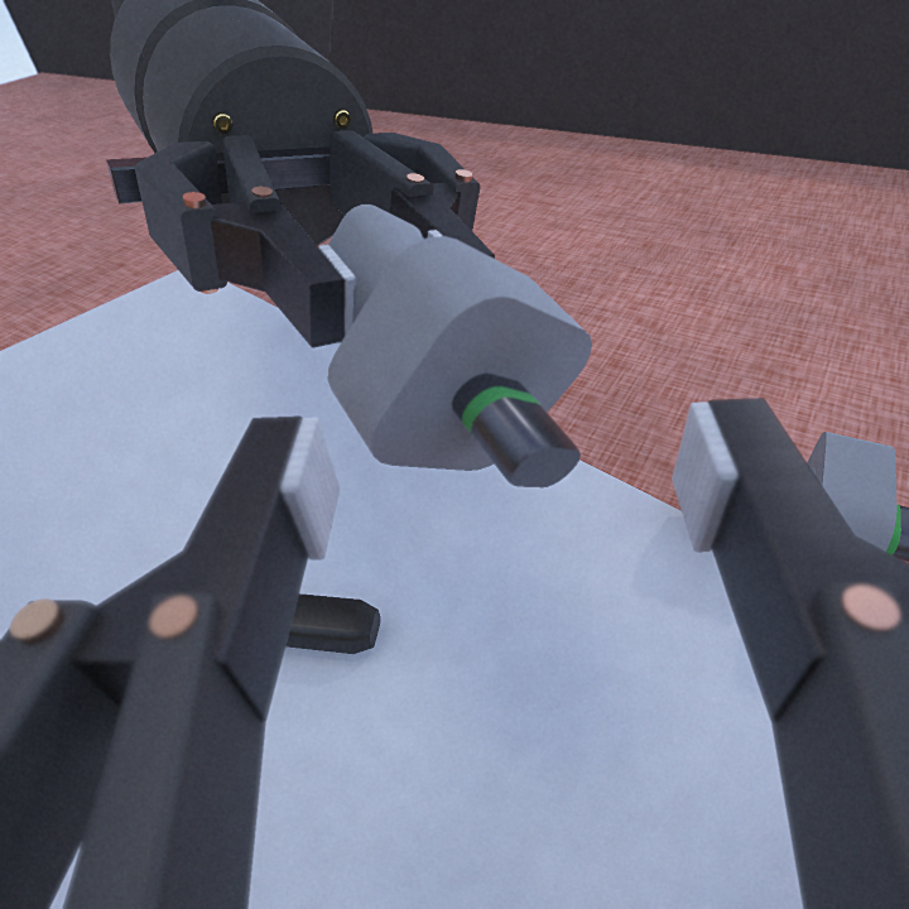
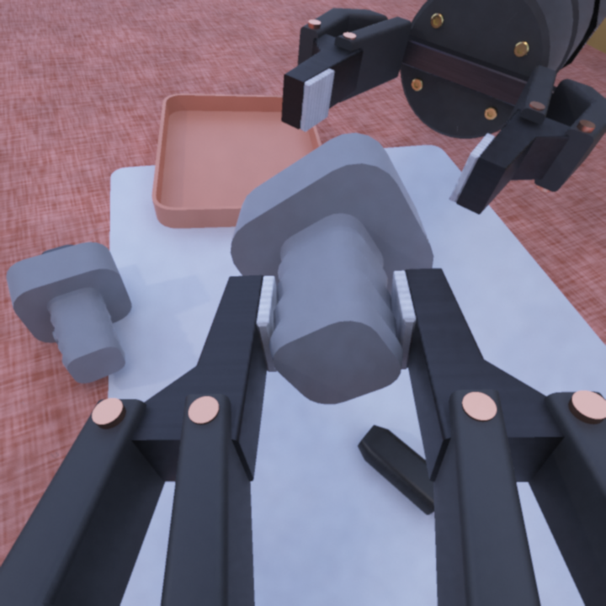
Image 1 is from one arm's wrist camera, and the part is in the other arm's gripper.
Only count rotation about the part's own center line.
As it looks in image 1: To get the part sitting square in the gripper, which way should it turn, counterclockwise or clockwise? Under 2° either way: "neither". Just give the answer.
Counterclockwise
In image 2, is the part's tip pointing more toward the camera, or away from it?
Away
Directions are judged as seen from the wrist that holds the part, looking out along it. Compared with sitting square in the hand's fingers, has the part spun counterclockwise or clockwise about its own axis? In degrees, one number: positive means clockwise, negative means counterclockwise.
-29
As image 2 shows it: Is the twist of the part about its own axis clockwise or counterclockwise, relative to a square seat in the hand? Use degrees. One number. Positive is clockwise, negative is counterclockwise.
-29
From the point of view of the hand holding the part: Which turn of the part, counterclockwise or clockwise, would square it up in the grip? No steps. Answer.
Clockwise
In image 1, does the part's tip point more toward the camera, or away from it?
Toward
